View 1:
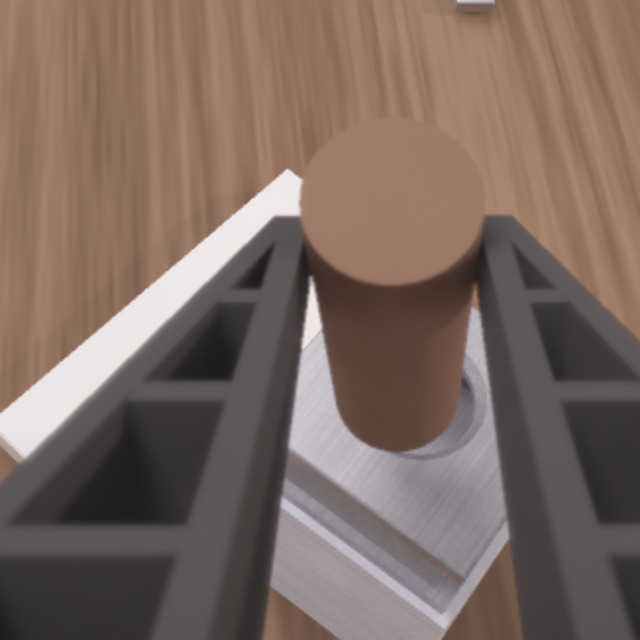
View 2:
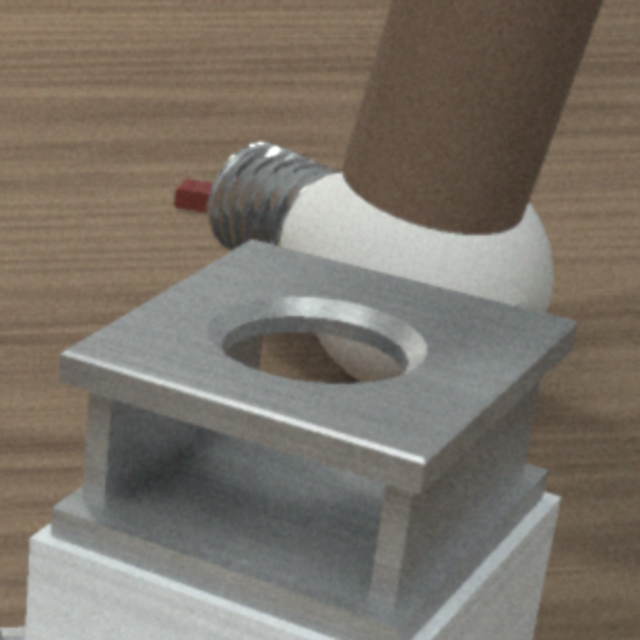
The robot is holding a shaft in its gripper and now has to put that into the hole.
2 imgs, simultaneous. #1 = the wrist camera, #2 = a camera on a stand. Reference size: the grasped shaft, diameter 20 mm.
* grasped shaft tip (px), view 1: (397, 390)
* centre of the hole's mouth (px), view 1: (418, 394)
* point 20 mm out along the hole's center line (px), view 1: (434, 343)
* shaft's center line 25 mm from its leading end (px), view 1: (395, 337)
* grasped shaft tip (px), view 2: (432, 190)
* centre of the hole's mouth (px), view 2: (316, 338)
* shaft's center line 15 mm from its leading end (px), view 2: (475, 60)
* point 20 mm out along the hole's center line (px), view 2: (337, 172)
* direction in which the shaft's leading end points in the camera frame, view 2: [-0.16, 0.81, 0.57]
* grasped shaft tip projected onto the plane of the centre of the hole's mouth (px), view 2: (406, 362)
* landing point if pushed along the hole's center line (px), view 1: (383, 439)
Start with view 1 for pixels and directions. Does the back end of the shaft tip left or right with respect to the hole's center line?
left
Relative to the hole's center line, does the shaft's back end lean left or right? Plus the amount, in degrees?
4.9 degrees left
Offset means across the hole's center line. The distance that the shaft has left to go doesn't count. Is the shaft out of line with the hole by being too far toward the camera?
Yes
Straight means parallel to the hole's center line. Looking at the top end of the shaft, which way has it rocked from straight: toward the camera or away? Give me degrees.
Toward the camera, 9.2°
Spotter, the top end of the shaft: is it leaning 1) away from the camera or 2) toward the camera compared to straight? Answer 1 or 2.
2
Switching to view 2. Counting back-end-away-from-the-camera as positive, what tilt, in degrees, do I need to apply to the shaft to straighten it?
5.3 degrees
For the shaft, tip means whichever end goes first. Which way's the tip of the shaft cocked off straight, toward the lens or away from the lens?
Away
